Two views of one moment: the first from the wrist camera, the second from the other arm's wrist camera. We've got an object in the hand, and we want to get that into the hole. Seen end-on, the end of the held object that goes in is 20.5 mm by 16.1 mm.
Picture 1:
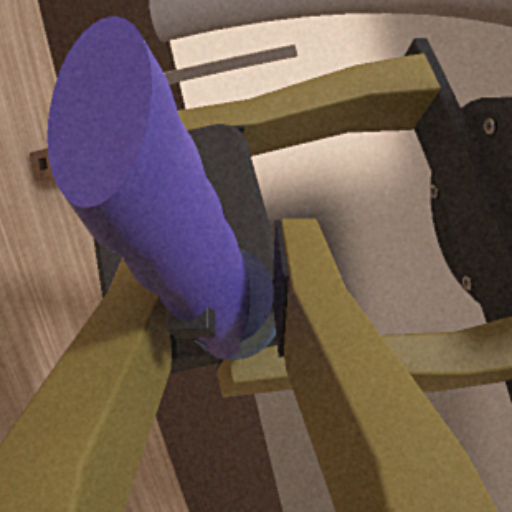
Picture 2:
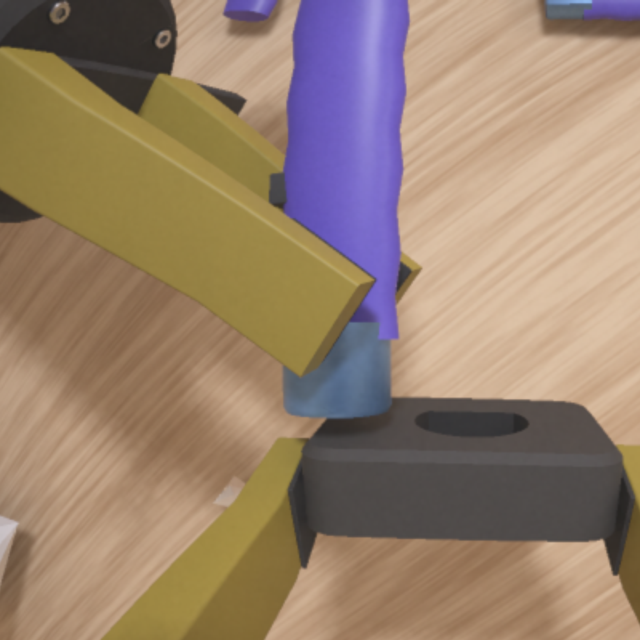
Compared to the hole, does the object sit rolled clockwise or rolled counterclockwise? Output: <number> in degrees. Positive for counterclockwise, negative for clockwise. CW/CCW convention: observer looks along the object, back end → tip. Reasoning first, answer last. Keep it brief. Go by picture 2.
Across its tip, its midline runs from [292, 408] to [384, 412]
Matched to the hole, that would run from [288, 409] to [387, 410]
So it's rolled about 12° clockwise
Answer: -12

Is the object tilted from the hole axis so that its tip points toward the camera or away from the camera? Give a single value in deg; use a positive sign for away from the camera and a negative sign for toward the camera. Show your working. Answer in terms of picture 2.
Tip at [337, 410]
50 mm back along its center line: [341, 149]
If it were straight, that would be at [334, 143]
The difference has a component of 6.0 px away from the camera
At about 1.14 px/mm, that's 6.0 / 1.14 = 5.3 mm
Its back end leans asin(5.3 / 50) = 6° that way, so its tip points toward the camera
Answer: -6

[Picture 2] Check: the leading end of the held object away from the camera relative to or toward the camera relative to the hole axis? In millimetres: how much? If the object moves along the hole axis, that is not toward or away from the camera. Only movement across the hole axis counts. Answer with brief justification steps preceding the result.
Picture 2: tip at [337, 410], hole at [471, 420]
Picture 1: tip at [234, 315], hole at [179, 227]
Let g be the gap along the axis, d the offset away from picture 2's camera, and s the offset to the right in picture 2
s ≈ -26.4 mm
In picture 2 it looks 1.5 mm out along the axis: 0.97 g + 0.26 d + 0.03 s = 1.5
In picture 1 it looks 5.3 mm across the axis (right is positive): -1.0 d + 0.01 s = 5.3
Solving: g = 3.9 mm, d = -5.6 mm
Answer: toward, 5.6 mm

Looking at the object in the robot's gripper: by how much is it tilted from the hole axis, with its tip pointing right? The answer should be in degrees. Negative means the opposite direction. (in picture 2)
-1
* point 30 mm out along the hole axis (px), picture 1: [159, 167]
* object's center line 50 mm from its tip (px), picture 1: [181, 232]
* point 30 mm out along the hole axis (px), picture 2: [475, 270]
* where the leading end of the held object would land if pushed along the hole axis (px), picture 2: [337, 429]
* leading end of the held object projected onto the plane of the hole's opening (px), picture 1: [235, 319]
